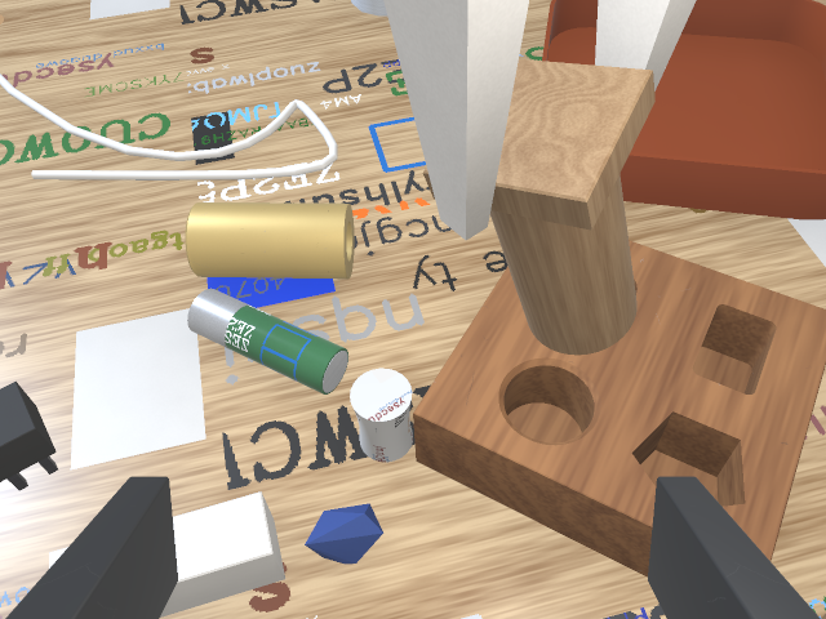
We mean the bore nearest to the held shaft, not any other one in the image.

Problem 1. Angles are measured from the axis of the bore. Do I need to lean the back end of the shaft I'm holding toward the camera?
No.
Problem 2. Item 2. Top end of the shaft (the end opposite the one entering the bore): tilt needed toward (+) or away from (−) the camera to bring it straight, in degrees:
-7.5°
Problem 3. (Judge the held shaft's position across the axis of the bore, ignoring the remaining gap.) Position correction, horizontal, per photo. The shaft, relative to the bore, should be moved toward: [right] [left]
Left
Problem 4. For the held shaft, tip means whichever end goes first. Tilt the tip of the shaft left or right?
Left
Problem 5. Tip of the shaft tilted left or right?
Right
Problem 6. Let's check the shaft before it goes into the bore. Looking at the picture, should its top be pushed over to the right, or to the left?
Right
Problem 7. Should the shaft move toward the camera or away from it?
away
